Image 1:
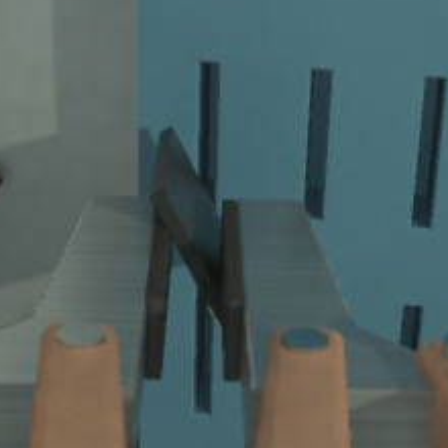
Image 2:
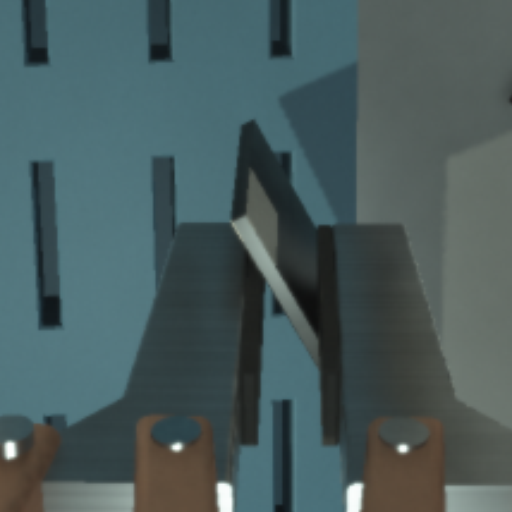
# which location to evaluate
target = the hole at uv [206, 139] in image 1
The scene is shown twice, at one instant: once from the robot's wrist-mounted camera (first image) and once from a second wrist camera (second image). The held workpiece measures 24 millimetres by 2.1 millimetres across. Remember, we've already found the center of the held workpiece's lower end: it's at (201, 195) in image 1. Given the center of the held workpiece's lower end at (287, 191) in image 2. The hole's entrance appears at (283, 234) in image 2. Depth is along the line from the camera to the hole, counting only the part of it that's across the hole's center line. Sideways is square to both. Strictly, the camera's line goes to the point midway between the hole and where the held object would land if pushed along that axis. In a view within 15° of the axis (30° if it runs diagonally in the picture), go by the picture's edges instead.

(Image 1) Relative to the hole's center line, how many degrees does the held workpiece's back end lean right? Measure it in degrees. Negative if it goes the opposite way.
6
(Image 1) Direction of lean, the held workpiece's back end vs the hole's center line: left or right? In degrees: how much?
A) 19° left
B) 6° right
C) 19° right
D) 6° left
B
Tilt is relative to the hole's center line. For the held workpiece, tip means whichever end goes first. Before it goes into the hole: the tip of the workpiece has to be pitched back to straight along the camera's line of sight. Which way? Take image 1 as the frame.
Toward the lens
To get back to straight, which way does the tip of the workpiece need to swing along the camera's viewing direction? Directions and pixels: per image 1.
Toward the camera
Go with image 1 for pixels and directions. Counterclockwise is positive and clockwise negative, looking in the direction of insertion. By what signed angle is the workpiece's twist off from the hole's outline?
+28°
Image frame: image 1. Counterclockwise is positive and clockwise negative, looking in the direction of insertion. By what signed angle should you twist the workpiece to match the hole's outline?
-28°
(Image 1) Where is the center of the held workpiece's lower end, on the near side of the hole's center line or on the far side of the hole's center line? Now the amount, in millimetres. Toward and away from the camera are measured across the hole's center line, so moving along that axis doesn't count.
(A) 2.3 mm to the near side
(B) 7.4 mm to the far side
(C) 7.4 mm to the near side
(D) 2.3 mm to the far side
B
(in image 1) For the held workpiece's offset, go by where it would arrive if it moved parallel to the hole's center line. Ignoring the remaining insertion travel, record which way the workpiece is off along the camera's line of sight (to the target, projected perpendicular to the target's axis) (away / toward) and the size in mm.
Away, 7.4 mm
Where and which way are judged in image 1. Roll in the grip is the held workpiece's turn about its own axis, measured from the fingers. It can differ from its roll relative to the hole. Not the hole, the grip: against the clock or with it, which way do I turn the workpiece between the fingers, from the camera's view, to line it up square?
with
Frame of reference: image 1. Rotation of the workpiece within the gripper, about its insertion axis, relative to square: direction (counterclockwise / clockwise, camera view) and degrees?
counterclockwise, 28°
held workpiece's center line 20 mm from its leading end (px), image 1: (200, 240)
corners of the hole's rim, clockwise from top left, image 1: (198, 62), (217, 64), (214, 212), (196, 210)
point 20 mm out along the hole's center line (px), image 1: (184, 192)
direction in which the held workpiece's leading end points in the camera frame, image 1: [-0.04, -0.25, 0.97]
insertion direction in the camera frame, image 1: [0.12, -0.36, 0.93]
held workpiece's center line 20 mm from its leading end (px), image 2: (286, 254)
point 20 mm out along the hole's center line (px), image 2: (304, 281)
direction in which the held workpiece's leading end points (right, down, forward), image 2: [0.01, -0.35, 0.94]
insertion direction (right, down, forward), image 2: [-0.14, -0.23, 0.96]
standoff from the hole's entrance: 4.2 mm
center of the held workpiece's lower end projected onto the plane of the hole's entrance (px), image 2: (283, 183)
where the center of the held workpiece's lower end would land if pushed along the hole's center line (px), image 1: (205, 184)
